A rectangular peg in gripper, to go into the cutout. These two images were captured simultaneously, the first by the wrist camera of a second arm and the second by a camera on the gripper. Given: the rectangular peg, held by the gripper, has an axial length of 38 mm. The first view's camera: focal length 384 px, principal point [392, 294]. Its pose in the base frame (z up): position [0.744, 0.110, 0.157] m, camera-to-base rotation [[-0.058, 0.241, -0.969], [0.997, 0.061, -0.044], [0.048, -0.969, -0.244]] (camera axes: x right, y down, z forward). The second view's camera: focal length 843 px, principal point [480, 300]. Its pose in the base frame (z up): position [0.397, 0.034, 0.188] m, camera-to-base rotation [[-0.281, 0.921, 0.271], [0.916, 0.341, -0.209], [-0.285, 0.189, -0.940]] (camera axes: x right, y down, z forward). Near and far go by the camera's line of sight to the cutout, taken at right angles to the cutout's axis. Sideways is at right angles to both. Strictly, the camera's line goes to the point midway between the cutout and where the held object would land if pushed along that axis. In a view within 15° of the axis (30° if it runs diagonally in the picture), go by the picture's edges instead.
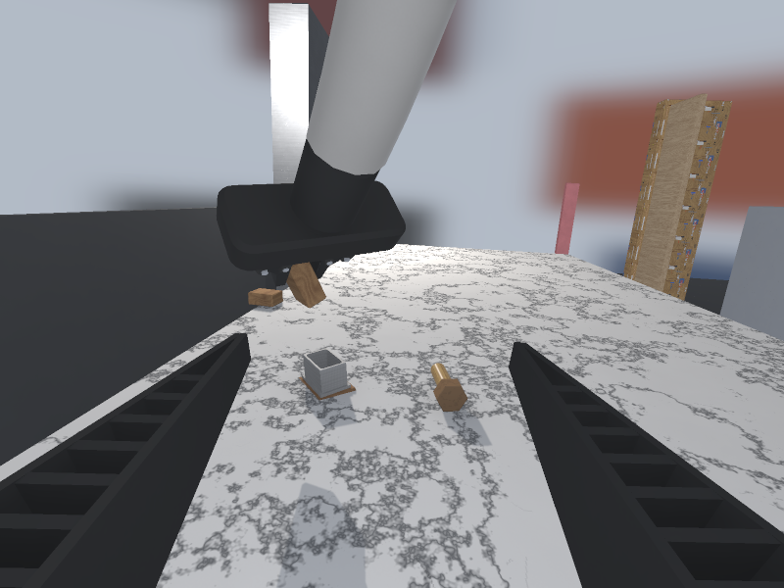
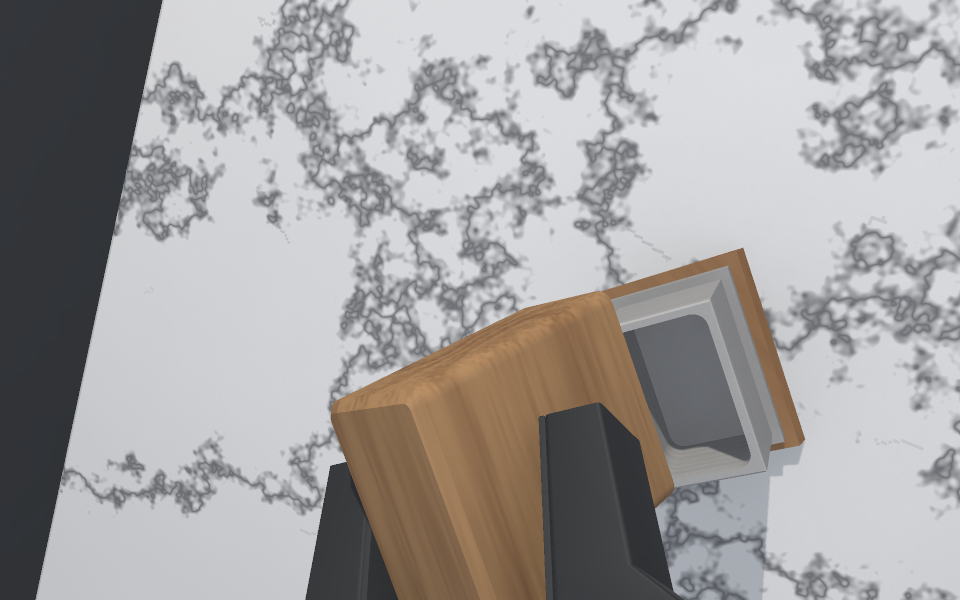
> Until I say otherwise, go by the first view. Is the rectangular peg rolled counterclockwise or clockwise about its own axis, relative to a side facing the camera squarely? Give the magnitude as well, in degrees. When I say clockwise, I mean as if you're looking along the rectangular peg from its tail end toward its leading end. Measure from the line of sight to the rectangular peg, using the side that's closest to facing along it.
counterclockwise, 13.6 degrees
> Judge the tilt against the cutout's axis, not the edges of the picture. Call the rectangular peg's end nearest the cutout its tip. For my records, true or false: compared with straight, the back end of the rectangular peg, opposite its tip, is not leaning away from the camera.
True
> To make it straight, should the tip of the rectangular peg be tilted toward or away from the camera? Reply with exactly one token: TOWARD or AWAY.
TOWARD
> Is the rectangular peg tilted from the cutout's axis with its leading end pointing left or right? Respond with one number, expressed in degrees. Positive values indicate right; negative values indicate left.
19.7
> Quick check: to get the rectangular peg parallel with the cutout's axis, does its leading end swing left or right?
left
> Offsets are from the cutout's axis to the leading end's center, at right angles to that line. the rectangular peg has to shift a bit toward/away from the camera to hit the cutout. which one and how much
toward, 16 mm
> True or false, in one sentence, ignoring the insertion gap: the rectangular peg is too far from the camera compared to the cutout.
True, it is too far from the camera.
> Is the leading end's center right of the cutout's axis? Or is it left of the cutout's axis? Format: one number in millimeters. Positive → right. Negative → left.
-6
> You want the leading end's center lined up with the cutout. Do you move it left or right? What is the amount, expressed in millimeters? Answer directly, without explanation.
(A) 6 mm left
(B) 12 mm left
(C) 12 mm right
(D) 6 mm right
D
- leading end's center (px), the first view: [311, 299]
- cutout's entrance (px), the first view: [323, 358]
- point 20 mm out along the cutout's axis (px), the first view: [321, 336]
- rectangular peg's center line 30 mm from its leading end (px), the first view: [295, 268]
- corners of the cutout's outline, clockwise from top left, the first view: [305, 354], [326, 348], [343, 362], [321, 369]
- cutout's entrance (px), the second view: [680, 399]
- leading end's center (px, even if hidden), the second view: [598, 396]
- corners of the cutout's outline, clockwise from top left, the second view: [609, 336], [703, 310], [754, 465], [659, 483]
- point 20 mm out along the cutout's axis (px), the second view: [663, 436]
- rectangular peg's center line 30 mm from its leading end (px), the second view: [458, 490]
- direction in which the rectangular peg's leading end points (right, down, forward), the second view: [0.66, -0.30, 0.69]
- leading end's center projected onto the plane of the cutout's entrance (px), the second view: [656, 318]
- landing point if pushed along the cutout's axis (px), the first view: [316, 351]
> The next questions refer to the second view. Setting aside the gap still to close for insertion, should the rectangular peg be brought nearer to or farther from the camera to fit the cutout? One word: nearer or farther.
farther
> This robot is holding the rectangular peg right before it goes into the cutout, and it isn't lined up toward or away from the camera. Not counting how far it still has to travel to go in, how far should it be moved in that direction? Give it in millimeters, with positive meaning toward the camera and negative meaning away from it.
-12 mm
